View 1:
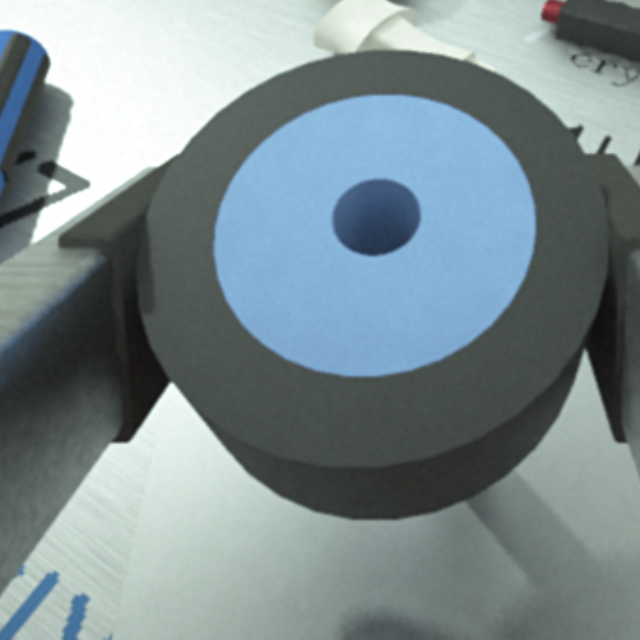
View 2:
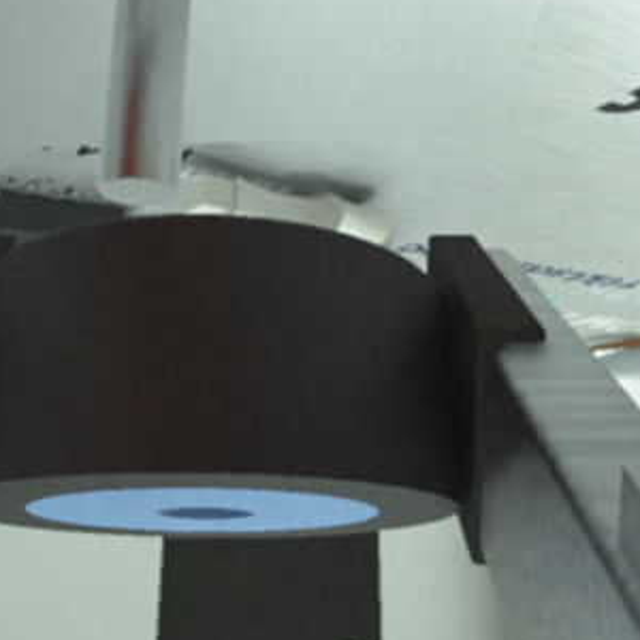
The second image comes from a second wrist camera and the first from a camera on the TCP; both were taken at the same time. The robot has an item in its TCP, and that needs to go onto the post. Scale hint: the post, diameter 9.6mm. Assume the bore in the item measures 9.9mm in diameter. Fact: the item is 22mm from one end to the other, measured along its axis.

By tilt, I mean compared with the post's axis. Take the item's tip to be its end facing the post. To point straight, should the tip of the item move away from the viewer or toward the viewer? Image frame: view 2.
toward
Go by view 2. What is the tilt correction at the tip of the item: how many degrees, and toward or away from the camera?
6.9° toward the camera
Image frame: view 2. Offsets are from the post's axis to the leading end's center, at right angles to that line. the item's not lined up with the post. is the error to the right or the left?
to the right
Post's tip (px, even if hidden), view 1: (463, 360)
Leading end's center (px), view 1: (390, 303)
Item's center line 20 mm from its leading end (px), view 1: (378, 225)
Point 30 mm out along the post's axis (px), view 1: (464, 232)
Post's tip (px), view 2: (137, 192)
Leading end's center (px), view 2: (215, 305)
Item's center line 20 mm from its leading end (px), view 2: (206, 493)
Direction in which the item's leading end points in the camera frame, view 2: [0.00, -0.87, 0.49]
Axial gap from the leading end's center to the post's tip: 13.2 mm
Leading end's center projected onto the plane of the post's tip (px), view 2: (220, 196)
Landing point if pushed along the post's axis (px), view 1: (395, 353)
